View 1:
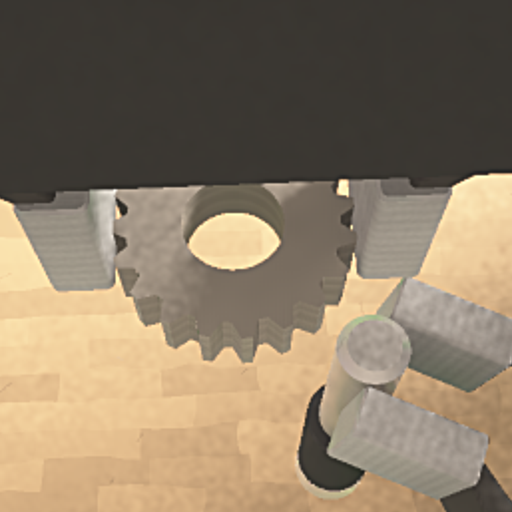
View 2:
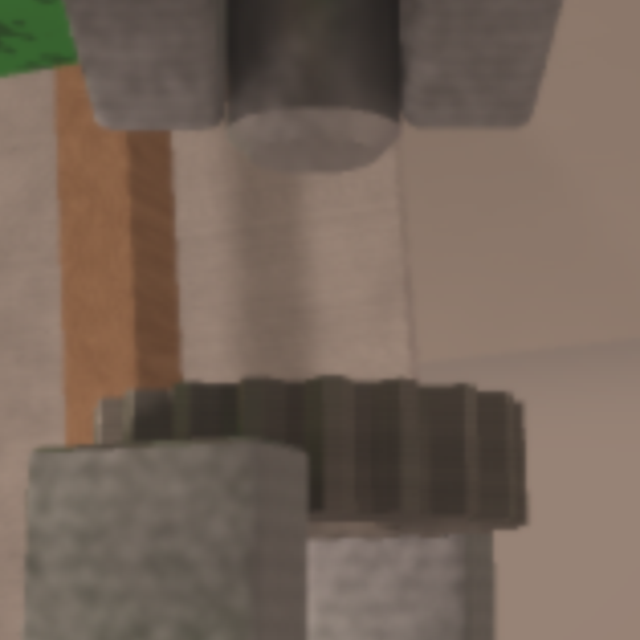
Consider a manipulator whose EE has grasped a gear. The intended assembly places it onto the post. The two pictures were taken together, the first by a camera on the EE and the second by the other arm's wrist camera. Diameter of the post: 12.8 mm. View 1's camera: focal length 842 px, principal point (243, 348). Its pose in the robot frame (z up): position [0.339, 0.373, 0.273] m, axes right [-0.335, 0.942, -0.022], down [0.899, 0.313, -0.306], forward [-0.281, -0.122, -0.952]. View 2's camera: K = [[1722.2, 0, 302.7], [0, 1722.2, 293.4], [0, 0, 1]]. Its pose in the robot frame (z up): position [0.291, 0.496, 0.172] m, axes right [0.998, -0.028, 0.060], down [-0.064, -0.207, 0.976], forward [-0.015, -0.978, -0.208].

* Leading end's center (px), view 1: (234, 254)
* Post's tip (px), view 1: (374, 345)
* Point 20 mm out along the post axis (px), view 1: (393, 296)
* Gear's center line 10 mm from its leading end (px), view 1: (233, 223)
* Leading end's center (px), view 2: (308, 408)
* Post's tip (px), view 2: (314, 156)
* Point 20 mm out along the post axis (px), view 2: (316, 431)
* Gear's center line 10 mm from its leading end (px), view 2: (309, 526)
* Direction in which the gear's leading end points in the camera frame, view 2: [-0.01, -0.98, 0.20]
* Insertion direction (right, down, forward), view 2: [-0.01, -0.98, 0.20]
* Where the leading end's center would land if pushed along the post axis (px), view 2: (307, 238)
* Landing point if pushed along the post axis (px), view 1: (236, 294)
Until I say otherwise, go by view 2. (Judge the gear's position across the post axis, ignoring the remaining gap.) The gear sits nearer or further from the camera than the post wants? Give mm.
Further, 26 mm.
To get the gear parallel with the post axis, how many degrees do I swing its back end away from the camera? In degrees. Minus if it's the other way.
0
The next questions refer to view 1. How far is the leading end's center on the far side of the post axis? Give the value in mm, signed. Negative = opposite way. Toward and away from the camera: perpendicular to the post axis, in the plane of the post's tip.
6
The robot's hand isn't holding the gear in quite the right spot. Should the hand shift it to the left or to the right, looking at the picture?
It should shift it to the right.
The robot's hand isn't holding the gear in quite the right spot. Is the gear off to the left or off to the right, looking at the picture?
It's off to the left.
